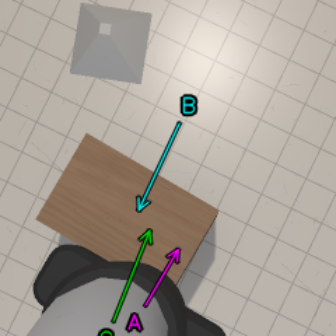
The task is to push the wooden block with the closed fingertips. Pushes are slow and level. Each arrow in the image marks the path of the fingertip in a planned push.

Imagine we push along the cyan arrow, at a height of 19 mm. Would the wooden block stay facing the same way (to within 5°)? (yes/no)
yes
